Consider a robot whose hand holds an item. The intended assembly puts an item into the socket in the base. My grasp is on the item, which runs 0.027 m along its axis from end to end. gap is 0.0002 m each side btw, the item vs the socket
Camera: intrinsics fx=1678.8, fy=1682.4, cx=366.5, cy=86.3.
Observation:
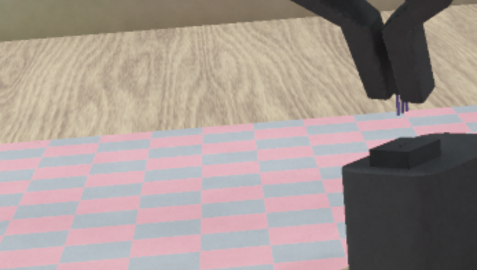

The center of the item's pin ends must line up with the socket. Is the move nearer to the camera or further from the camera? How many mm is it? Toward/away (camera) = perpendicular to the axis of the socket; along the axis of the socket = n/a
0.0 mm
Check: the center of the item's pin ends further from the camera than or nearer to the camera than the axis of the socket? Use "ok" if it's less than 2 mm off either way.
ok
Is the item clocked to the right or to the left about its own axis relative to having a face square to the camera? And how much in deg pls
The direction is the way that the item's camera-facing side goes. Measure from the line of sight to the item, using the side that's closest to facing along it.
Can't tell exactly from this view: somewhere between 56.0° left and 24.0° left. I'd look again from closer, or from another side.
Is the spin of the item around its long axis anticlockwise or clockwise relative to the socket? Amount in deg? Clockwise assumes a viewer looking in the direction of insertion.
Can't tell exactly from this view: somewhere between 17.0° clockwise and 15.0° anticlockwise. I'd look again from closer, or from another side.
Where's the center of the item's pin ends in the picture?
(402, 113)
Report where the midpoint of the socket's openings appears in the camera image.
(404, 144)
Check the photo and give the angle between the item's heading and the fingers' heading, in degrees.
24.6
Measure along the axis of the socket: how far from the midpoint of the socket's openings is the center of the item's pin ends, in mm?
9.0 mm
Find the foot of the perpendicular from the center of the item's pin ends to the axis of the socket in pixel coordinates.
(402, 113)
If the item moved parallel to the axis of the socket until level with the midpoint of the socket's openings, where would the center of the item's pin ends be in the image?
(404, 144)
